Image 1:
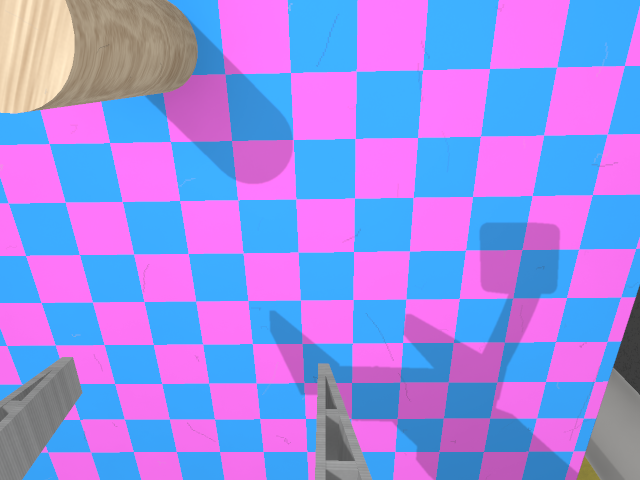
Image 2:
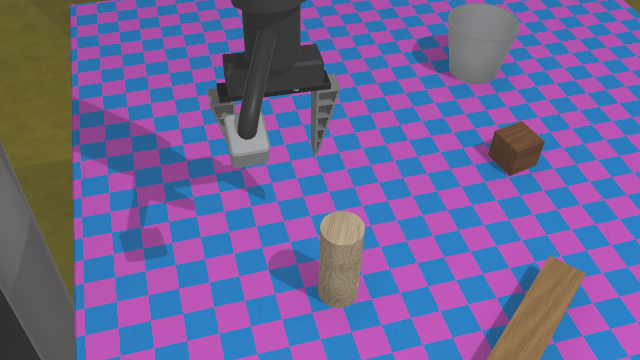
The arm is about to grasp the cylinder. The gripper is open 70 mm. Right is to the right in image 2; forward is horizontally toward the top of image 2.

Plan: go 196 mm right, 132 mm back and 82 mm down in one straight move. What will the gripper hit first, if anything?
The cylinder
